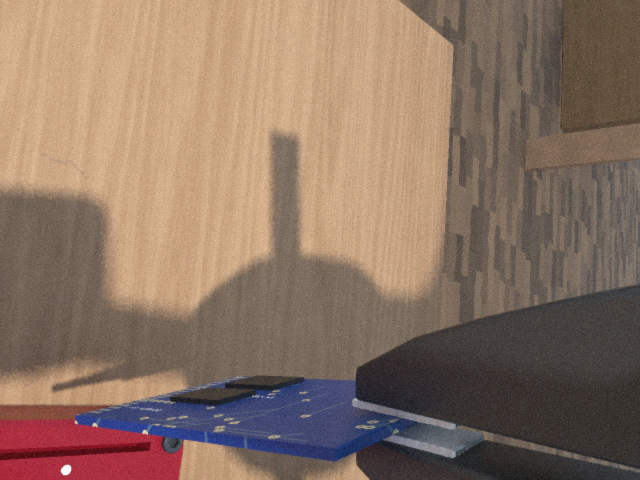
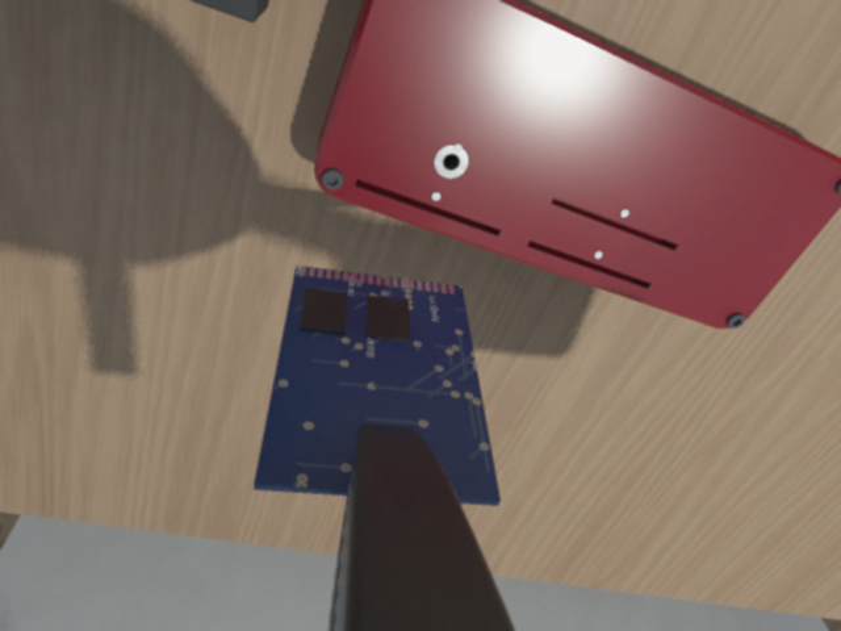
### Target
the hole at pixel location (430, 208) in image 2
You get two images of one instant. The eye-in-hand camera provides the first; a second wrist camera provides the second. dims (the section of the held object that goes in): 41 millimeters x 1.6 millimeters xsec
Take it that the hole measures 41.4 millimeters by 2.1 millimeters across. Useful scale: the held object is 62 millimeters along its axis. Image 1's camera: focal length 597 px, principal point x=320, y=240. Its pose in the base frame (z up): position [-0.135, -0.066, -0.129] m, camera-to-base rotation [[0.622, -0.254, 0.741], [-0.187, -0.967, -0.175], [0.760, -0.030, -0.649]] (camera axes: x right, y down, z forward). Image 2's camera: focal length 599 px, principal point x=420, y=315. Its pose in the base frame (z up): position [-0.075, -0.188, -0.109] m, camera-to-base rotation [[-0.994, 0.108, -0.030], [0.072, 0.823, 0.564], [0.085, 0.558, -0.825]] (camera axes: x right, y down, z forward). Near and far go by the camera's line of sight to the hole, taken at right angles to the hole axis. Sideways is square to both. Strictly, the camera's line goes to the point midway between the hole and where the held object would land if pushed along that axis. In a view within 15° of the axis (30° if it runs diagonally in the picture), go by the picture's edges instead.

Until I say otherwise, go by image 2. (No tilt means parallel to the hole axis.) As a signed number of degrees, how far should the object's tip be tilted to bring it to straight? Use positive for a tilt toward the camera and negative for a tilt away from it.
-5°
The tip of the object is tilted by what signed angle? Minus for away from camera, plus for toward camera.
+5°
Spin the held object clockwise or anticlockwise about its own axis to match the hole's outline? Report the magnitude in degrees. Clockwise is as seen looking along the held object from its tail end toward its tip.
Clockwise, 12°
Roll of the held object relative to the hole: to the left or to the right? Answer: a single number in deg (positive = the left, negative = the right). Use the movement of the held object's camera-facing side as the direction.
12
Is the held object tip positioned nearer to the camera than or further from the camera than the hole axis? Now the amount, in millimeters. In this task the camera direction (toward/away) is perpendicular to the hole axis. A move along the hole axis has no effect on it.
Further, 7.7 mm
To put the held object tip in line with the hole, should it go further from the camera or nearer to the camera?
Nearer
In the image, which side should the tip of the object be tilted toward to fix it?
Left
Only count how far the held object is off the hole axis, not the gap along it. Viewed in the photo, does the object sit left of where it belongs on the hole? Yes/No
Yes
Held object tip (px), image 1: x=166, y=397
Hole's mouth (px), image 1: x=69, y=451
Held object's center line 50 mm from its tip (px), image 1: x=356, y=411
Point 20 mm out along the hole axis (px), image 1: x=119, y=471
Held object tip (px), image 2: x=380, y=277
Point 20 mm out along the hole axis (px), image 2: x=438, y=243
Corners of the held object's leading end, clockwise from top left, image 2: x=296, y=264, x=461, y=285, x=460, y=290, x=296, y=270
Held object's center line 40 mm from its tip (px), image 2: x=380, y=398
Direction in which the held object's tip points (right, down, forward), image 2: [-0.05, -0.63, 0.78]
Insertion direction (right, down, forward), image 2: [-0.09, -0.56, 0.83]
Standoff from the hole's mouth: 18.7 mm
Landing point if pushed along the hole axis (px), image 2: x=378, y=242
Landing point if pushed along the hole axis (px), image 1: x=118, y=385
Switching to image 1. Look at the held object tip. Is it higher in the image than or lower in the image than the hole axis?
Higher
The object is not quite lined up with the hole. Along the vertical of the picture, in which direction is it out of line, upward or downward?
Upward
